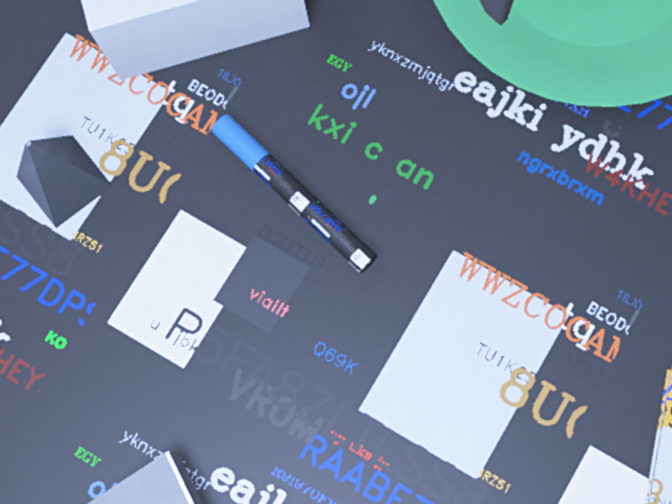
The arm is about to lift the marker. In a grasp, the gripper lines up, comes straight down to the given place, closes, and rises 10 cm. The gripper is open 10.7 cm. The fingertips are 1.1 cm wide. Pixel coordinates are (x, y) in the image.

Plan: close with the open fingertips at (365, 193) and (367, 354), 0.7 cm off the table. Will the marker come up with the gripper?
No.
